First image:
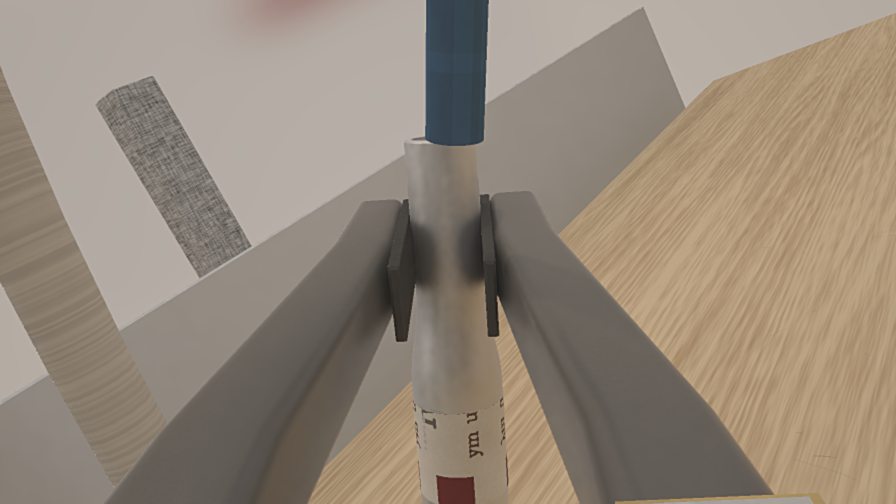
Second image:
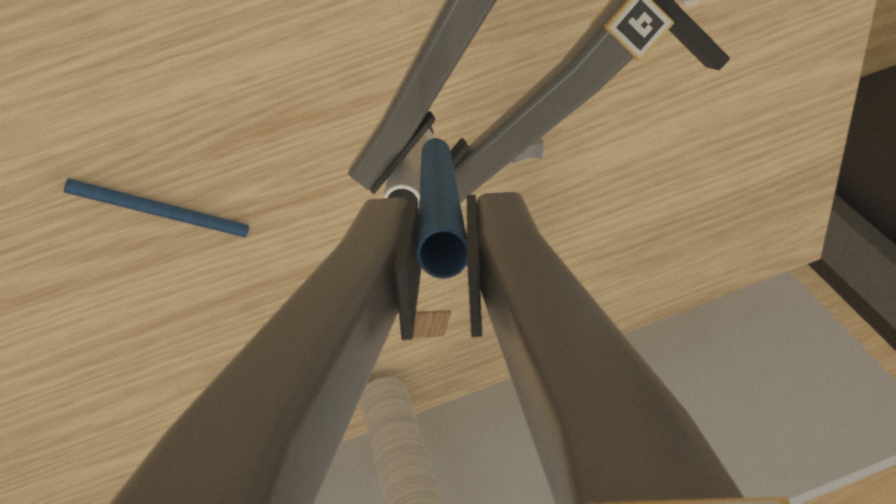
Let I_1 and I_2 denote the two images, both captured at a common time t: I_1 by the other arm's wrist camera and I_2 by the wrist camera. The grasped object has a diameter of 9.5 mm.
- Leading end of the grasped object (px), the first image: [454, 138]
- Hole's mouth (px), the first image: [439, 137]
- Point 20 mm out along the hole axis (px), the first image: [431, 27]
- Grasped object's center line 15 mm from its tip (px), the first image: [456, 42]
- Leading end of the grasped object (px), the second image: [435, 152]
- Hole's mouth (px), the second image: [402, 203]
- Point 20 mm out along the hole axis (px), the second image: [398, 228]
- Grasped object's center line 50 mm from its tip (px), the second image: [438, 182]
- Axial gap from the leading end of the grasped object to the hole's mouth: 1 mm
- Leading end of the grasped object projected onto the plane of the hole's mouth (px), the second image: [435, 151]
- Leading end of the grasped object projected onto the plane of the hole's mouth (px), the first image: [455, 147]
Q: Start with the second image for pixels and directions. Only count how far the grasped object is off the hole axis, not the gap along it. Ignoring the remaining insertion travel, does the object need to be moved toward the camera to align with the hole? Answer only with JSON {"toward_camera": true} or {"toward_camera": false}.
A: {"toward_camera": false}
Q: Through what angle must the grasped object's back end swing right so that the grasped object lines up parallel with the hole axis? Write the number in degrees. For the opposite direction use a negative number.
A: -0.6
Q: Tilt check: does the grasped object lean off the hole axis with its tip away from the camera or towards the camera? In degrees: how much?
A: Away, 10.2°
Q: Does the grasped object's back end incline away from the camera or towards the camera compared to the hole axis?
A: Towards
